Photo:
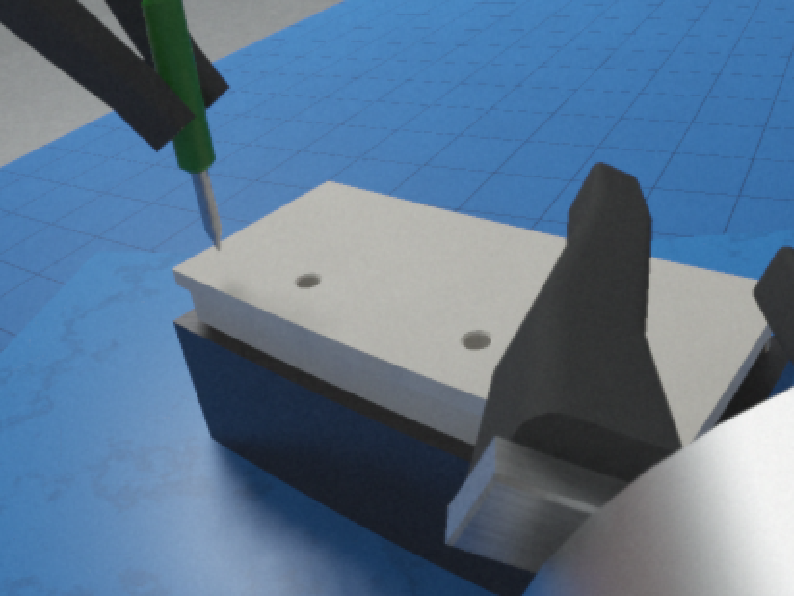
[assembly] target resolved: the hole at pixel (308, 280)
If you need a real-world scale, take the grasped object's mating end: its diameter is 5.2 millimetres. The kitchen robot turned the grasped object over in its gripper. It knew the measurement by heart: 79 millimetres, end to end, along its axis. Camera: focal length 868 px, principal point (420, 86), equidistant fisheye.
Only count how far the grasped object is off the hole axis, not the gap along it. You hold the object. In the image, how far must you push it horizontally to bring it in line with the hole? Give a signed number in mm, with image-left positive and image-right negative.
-23.7 mm

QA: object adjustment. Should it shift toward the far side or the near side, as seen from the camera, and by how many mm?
Near side, 16.7 mm

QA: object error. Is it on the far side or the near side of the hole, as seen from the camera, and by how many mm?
Far side, 16.7 mm

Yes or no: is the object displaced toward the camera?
No
